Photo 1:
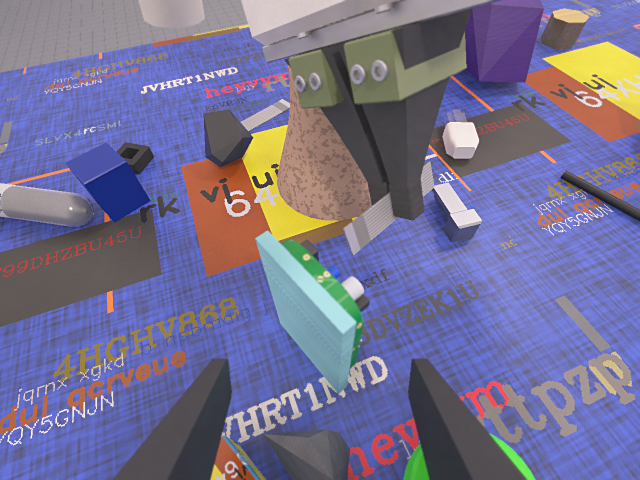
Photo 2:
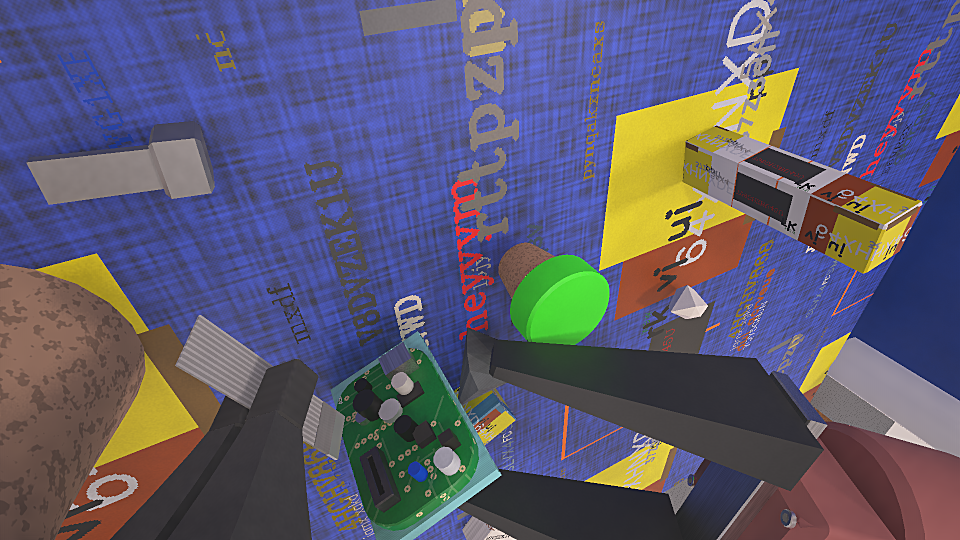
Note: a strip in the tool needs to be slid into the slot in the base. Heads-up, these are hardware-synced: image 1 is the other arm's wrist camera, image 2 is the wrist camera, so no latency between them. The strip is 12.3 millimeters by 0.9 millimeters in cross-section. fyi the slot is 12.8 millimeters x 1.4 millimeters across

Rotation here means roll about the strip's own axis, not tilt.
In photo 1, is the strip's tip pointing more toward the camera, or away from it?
toward
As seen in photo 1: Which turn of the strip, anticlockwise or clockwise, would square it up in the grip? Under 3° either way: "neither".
neither
